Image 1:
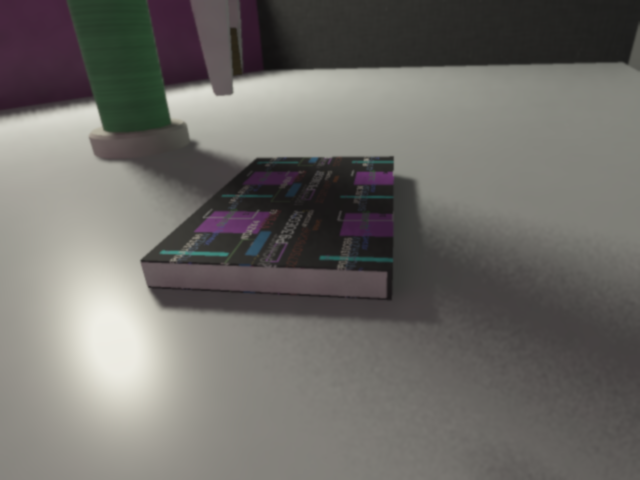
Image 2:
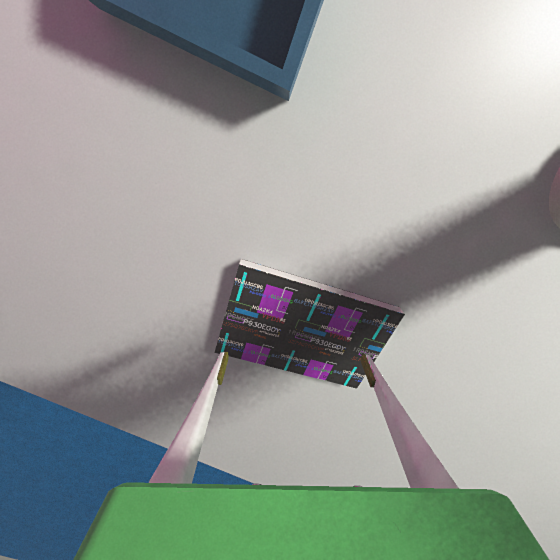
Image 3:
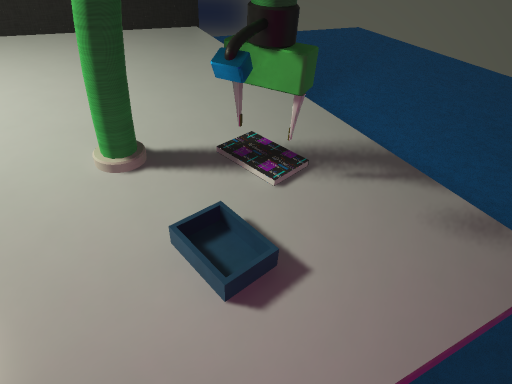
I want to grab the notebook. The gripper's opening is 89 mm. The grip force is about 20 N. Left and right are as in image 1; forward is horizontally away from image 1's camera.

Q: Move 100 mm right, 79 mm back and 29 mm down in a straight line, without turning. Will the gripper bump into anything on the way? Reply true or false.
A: false
